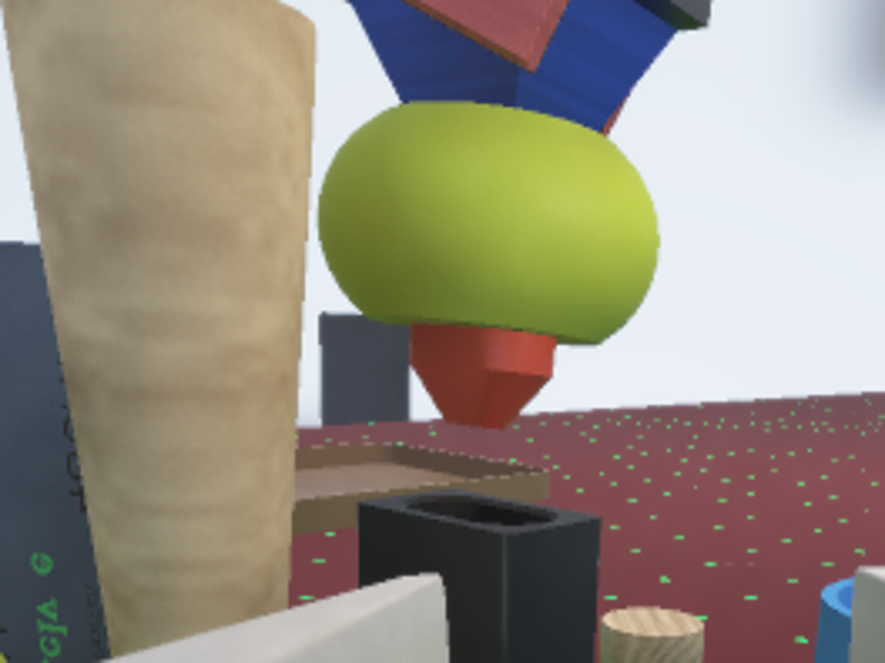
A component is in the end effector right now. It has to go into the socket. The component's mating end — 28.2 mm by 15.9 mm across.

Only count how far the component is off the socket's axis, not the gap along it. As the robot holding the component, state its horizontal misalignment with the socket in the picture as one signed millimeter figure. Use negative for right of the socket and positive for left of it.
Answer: +1 mm
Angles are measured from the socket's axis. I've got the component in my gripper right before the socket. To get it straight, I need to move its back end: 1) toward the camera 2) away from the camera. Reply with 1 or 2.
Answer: 1
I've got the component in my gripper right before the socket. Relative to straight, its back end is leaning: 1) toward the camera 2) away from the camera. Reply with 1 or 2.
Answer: 2
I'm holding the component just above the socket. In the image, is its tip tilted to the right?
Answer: No
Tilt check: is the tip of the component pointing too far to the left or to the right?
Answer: left
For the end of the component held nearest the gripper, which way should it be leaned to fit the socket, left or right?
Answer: left
